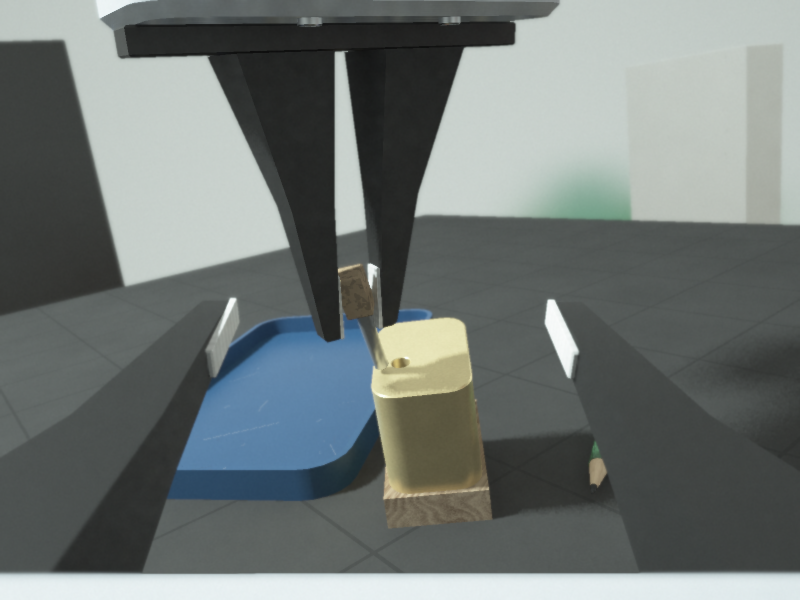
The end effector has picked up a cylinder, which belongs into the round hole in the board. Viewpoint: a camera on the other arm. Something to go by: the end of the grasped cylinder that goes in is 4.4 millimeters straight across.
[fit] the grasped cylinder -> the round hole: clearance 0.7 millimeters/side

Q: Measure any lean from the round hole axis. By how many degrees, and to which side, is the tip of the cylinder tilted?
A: 8.2° to the right

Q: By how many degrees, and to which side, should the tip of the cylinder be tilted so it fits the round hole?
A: 8.2° to the left

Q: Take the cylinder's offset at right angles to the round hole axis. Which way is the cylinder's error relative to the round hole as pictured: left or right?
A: Left

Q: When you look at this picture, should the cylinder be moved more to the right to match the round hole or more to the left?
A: right

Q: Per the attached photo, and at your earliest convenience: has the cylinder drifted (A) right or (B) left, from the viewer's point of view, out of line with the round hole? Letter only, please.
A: B

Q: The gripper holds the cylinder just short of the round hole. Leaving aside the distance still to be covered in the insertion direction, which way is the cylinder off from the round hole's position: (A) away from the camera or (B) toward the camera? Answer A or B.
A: B

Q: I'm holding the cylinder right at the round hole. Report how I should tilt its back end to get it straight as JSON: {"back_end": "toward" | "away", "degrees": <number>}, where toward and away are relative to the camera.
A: {"back_end": "away", "degrees": 6.2}

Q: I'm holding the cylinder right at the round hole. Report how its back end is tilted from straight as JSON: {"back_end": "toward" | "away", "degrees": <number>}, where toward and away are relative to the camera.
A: {"back_end": "toward", "degrees": 6.2}
